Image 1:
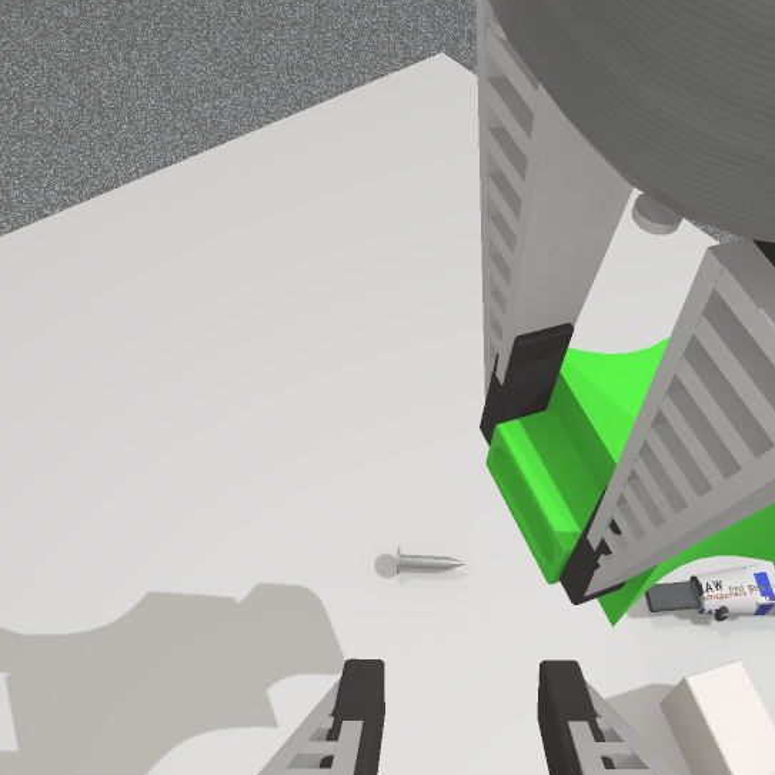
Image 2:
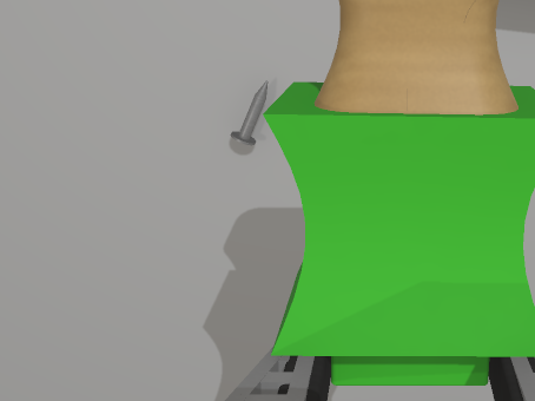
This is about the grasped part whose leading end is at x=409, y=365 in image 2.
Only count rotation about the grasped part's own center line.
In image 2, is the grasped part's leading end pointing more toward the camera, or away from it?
away
